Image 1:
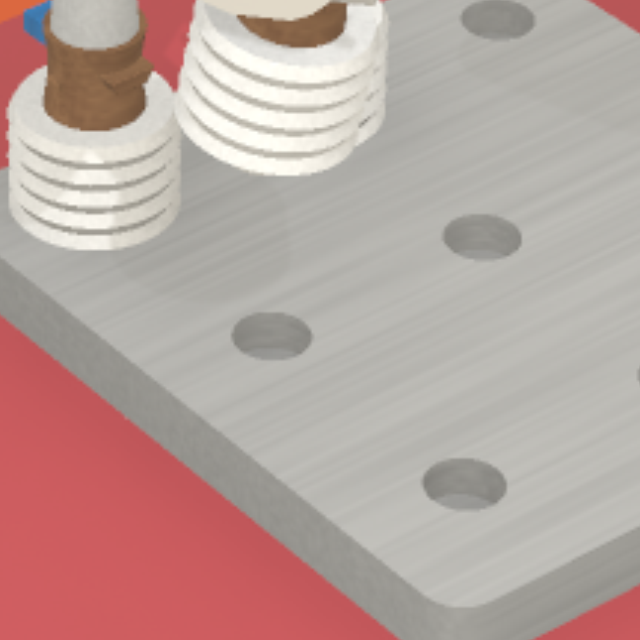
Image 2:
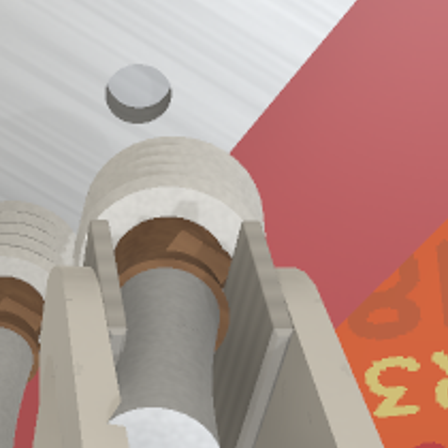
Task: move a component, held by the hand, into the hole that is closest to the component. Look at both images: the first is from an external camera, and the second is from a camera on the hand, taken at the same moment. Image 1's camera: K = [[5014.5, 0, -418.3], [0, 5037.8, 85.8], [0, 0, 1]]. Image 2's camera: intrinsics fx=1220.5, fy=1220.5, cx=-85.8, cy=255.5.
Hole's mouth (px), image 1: x=271, y=336
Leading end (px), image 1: x=257, y=154
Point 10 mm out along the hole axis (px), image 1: x=273, y=265
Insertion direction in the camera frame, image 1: [0.06, 0.82, 0.57]
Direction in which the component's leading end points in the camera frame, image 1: [-0.10, 0.79, 0.60]
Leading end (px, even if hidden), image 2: x=172, y=203
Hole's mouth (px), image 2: x=138, y=94
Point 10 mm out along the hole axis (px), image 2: x=135, y=127
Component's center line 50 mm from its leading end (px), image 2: x=158, y=420
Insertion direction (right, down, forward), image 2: [0.18, -0.54, 0.82]
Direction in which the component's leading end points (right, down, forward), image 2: [0.21, -0.40, 0.89]
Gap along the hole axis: 28.7 mm
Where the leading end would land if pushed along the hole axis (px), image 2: x=174, y=99
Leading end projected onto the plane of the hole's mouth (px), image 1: x=252, y=359

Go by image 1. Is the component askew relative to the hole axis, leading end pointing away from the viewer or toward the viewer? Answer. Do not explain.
Away

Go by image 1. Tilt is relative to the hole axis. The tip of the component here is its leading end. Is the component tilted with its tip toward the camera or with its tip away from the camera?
It's tilted 2° with its tip away from the camera.

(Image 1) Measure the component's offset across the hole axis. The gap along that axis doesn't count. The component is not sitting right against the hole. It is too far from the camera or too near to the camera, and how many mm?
Too near to the camera, by 4.5 mm.

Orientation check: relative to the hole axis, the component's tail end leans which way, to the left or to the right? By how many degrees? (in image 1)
Right, 9 degrees

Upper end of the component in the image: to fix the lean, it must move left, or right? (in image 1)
left

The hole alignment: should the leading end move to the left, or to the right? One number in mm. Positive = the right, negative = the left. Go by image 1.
+2.1

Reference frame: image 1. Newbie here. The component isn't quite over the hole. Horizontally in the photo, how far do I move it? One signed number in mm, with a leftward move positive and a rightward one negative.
-2.1 mm

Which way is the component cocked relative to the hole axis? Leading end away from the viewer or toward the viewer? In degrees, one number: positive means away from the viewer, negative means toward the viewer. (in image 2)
+9

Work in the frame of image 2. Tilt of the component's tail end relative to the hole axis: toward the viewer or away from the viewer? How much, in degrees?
Toward, 9 degrees
